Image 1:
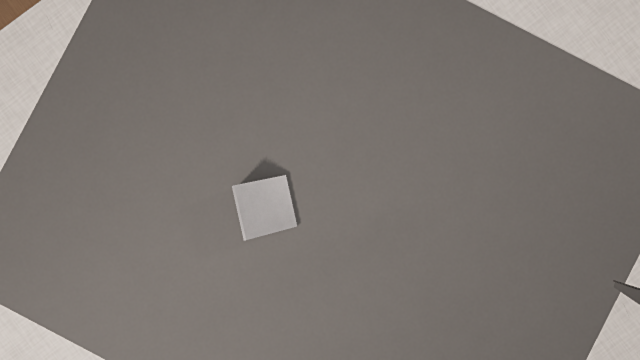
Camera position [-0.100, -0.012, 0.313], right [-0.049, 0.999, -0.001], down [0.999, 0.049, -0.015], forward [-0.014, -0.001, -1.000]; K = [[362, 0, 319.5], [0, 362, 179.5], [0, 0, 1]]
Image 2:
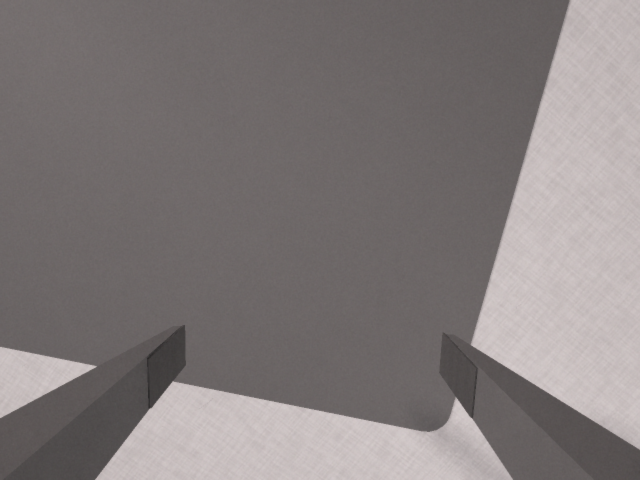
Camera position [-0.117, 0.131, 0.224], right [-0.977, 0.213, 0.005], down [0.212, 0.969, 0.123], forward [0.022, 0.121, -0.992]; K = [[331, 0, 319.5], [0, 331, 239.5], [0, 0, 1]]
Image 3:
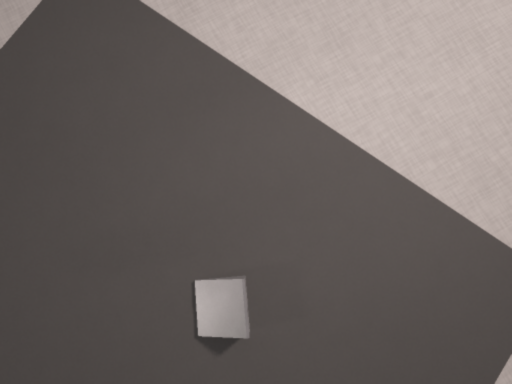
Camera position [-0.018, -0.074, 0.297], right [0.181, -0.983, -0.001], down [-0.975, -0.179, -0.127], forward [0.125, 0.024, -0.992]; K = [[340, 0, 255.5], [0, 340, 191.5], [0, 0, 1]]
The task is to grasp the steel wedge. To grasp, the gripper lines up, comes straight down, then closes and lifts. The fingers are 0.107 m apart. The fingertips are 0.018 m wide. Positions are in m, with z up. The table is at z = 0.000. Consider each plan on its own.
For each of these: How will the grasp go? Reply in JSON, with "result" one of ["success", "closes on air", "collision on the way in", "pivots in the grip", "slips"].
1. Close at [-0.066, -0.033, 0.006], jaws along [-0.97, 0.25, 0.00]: {"result": "slips"}
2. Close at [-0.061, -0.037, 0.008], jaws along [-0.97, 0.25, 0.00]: {"result": "slips"}
